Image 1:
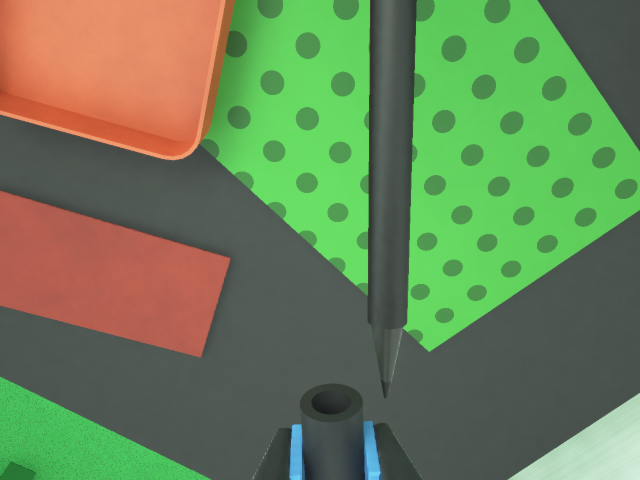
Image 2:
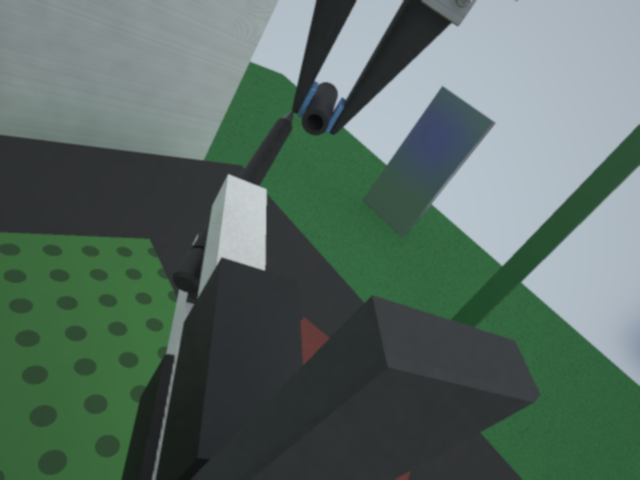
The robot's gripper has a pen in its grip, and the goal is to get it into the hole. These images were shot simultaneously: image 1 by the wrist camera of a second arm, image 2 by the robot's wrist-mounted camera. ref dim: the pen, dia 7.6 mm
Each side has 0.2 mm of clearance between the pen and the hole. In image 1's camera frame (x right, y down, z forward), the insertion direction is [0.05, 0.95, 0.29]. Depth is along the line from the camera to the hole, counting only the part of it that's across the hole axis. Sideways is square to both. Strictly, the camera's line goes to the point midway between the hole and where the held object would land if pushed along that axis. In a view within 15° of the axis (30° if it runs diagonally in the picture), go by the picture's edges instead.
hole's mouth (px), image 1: (331, 401)
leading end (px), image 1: (385, 397)
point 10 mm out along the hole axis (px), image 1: (329, 358)
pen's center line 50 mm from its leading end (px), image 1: (390, 146)
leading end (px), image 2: (293, 110)
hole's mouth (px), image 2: (314, 122)
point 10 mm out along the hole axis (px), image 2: (311, 131)
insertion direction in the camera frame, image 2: [0.15, -0.61, 0.78]
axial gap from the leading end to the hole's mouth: 0.2 mm
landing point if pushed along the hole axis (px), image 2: (293, 110)
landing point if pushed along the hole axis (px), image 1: (385, 398)

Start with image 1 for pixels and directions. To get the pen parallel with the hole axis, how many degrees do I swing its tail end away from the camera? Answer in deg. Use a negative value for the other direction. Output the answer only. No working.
-3

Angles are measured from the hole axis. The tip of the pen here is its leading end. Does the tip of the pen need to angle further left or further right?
Further right

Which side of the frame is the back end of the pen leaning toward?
Right

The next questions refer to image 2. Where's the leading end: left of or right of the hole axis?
left

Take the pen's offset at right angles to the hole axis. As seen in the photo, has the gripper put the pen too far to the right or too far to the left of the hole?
It has put it too far to the left.

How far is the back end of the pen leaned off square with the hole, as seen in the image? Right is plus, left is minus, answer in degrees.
-2°

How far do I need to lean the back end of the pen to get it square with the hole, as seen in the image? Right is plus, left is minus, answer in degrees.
2°
